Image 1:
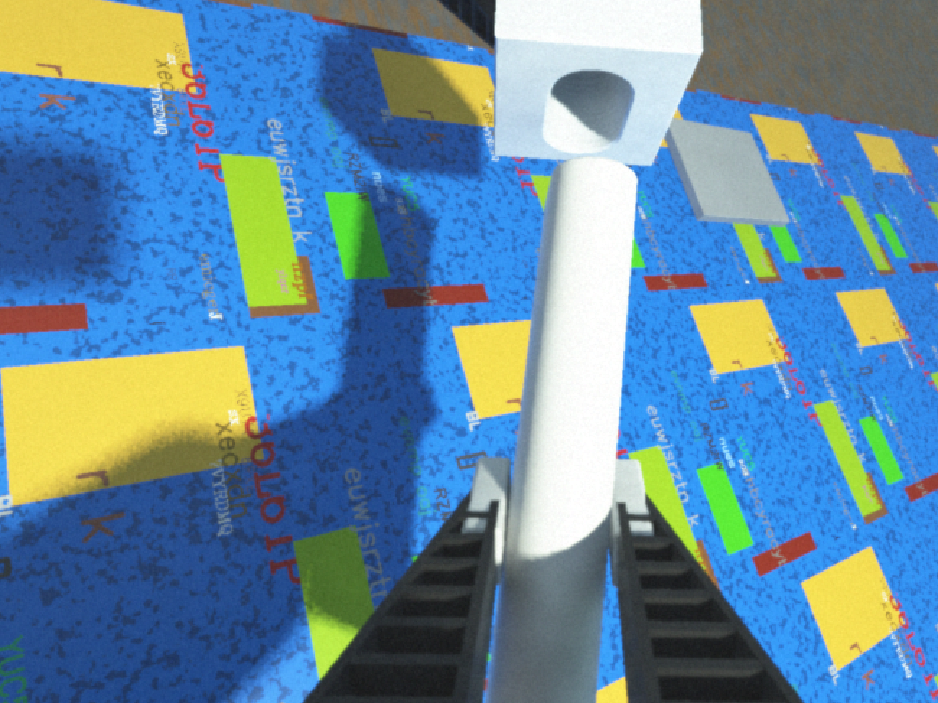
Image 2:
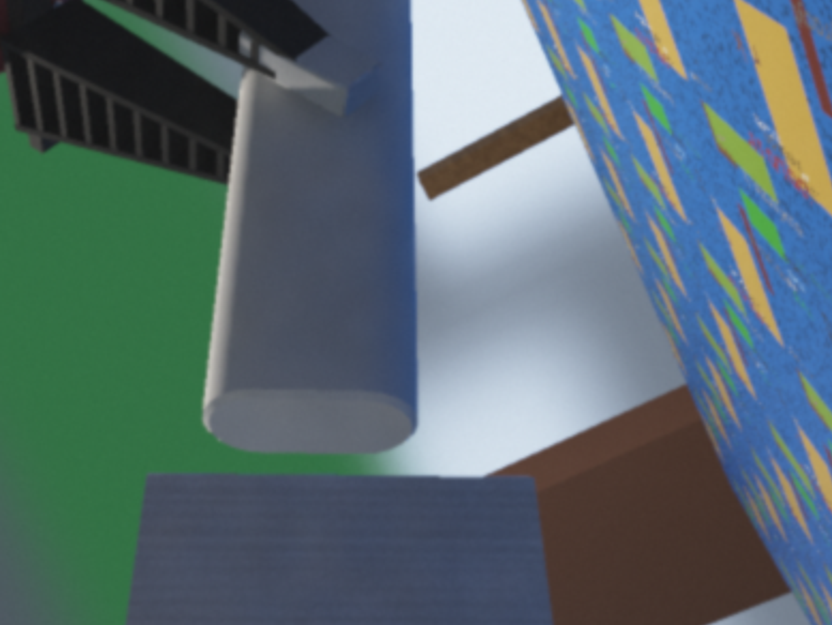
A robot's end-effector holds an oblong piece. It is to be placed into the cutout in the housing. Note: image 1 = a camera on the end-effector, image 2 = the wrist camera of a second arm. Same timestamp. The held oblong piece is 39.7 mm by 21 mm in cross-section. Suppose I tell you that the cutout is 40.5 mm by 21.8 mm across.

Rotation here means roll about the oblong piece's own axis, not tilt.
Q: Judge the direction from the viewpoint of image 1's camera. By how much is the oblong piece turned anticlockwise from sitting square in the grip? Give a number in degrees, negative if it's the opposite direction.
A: -6
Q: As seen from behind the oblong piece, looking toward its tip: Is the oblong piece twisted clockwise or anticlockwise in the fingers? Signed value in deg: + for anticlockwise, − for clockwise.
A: -6
